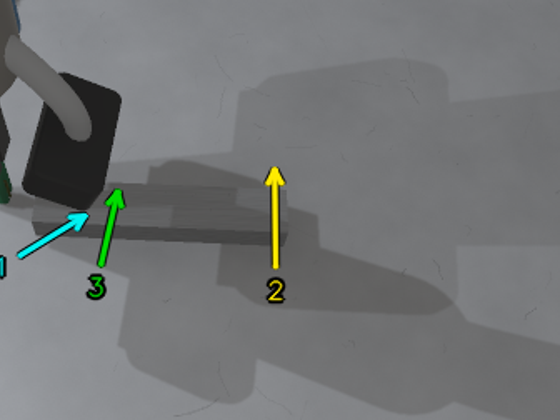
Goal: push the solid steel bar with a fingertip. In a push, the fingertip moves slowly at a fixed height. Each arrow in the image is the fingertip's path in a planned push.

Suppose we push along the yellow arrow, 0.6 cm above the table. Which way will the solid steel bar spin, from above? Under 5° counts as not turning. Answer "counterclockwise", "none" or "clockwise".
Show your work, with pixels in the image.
The push goes from [275, 266] to [274, 170].
In the image, it goes mostly up.
The center of mass is at [160, 212].
The push's line passes right of the center of mass.
Pushing up, right of the center of mass, turns it counterclockwise.
Answer: counterclockwise
